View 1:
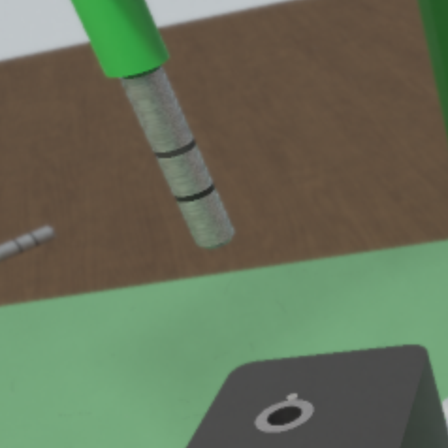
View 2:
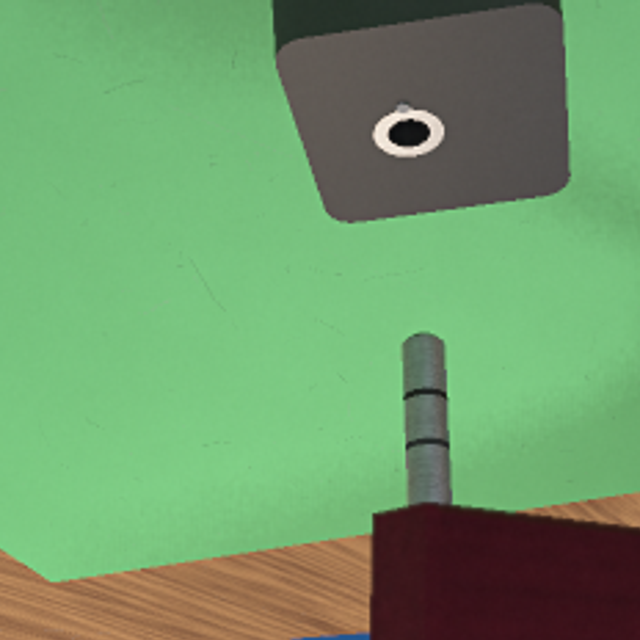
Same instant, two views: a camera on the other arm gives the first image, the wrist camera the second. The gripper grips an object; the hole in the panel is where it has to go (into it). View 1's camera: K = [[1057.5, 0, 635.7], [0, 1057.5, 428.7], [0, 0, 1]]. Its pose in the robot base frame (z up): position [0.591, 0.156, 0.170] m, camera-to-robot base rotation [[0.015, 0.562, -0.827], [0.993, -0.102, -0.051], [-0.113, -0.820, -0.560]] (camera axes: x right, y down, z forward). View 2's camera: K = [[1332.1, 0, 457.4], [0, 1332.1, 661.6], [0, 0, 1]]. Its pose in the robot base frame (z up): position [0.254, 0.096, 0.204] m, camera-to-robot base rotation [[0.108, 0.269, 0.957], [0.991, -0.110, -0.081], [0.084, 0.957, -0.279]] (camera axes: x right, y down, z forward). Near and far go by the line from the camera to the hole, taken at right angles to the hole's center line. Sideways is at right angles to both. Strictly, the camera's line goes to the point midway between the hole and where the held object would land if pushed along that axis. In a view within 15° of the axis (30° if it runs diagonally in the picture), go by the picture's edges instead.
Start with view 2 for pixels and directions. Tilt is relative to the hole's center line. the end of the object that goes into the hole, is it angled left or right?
right
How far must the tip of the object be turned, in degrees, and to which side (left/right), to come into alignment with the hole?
2 degrees, left
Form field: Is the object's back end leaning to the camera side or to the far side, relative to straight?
The back end leans 4° to the far side.
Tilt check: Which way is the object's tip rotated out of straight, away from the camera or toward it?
The tip is rotated 4° toward the camera.
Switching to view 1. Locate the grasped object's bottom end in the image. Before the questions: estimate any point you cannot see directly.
x=217, y=242
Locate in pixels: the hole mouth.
x=284, y=415
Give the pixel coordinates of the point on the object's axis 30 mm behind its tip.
x=137, y=65
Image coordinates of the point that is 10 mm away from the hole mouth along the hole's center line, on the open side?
x=268, y=370
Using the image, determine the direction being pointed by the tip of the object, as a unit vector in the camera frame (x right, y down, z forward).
[0.16, 0.78, 0.61]
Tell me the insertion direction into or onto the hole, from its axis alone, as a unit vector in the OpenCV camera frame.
[0.11, 0.82, 0.56]
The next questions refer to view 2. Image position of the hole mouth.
x=408, y=133
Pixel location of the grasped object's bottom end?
x=423, y=339
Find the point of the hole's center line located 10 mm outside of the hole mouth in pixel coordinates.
x=413, y=189
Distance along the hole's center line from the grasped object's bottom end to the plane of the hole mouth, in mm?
35 mm
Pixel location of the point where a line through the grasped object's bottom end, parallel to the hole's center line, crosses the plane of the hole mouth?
x=405, y=134
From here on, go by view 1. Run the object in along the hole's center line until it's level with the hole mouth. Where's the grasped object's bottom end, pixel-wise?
x=281, y=416
